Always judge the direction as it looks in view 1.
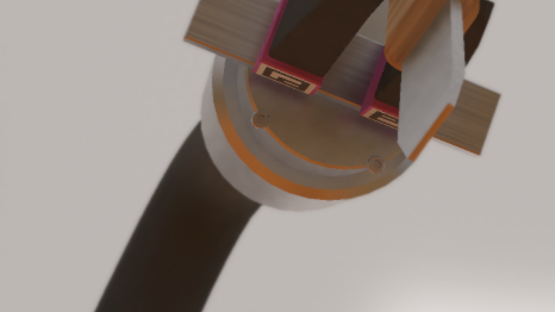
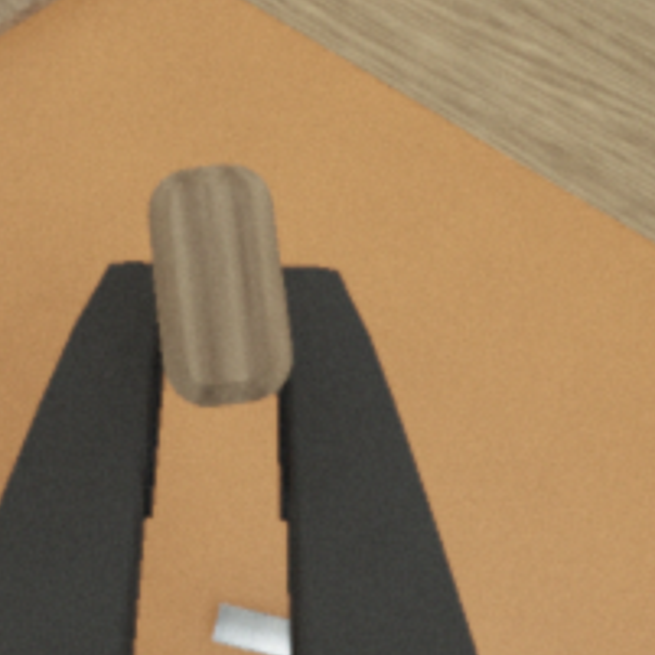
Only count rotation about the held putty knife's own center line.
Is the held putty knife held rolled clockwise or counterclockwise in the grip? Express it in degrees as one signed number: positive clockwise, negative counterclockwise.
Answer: 8.6

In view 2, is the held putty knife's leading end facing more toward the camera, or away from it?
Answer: Away

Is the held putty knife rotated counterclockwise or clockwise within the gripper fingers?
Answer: Clockwise
